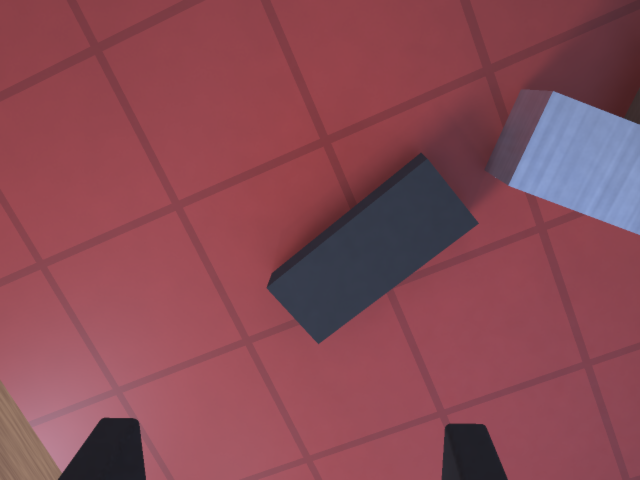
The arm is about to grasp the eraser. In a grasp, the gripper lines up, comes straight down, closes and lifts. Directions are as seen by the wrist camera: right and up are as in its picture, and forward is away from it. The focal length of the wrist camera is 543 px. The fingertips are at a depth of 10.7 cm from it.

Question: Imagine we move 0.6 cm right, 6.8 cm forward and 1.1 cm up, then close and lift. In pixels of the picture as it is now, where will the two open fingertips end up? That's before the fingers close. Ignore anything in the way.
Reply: (229, 337) and (412, 339)

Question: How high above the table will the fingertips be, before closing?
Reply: 0.6 cm

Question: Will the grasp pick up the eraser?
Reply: No
